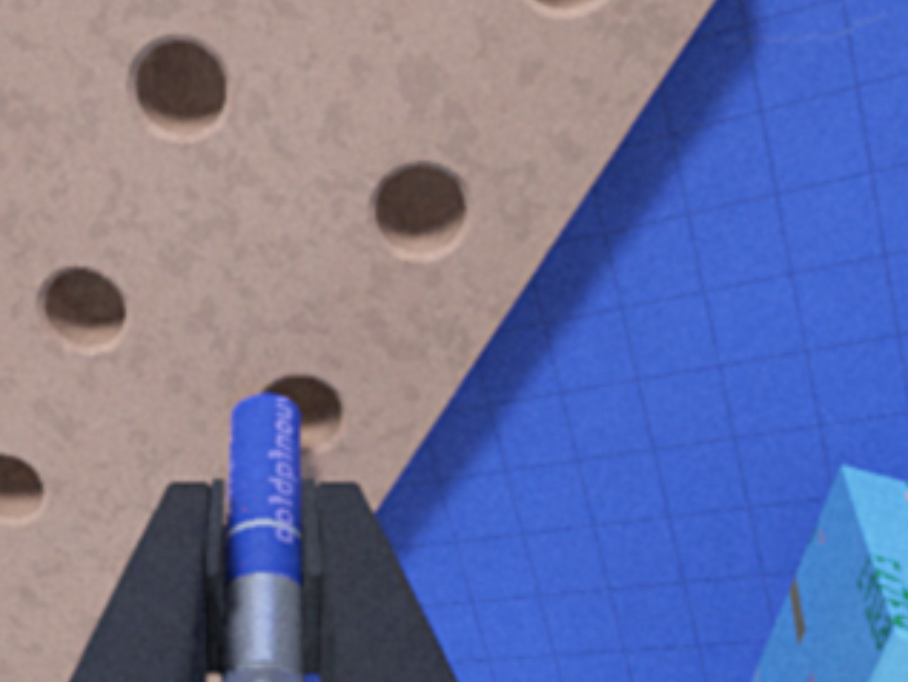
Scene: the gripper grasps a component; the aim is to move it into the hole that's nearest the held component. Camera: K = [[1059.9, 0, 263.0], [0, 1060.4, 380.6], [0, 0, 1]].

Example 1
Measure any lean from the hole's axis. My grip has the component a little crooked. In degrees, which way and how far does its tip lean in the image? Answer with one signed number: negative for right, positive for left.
8°

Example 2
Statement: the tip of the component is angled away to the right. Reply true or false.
false

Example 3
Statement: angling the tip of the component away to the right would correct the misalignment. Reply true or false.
true

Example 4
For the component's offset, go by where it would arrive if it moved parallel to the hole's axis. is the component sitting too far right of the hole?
no

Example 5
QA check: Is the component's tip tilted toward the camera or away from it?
The tip is tilted 18° toward the camera.

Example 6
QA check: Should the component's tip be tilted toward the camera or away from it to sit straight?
The tip should be tilted 18° away from the camera.

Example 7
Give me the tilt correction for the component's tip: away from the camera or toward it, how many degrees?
Away from the camera, 18°
